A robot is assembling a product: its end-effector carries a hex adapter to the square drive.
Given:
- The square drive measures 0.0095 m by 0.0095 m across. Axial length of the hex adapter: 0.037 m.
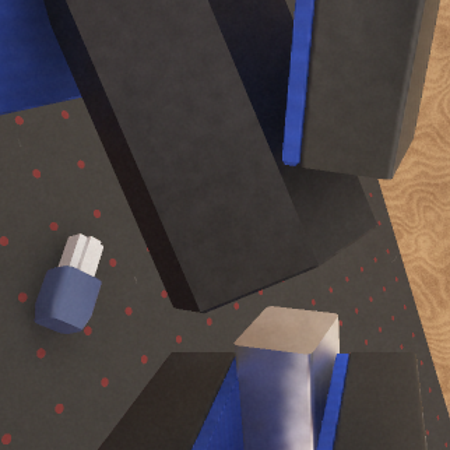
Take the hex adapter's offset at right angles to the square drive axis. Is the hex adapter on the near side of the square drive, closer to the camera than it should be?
Yes

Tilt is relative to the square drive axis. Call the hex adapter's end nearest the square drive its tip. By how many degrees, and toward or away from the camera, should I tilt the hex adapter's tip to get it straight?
16.1 degrees, away from the camera.

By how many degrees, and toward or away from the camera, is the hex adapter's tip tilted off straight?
16.1 degrees, toward the camera.

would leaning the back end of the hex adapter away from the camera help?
no

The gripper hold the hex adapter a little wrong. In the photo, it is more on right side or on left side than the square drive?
Left side

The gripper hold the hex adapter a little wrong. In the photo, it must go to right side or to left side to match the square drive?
Right side

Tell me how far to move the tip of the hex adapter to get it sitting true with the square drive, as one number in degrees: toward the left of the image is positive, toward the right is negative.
18.8°

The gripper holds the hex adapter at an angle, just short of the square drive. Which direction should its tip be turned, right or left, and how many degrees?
Left, 18.8 degrees

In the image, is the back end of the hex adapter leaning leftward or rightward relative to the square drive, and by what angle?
Leftward, 18.8°
